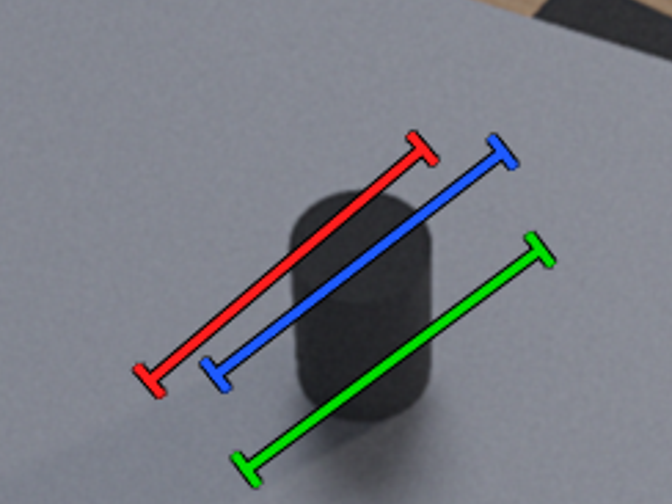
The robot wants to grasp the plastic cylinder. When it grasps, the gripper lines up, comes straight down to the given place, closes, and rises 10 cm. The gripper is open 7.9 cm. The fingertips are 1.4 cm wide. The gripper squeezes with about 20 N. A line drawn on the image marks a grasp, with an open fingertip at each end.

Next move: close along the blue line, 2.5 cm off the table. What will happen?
It's held firmly, and lifts cleanly.
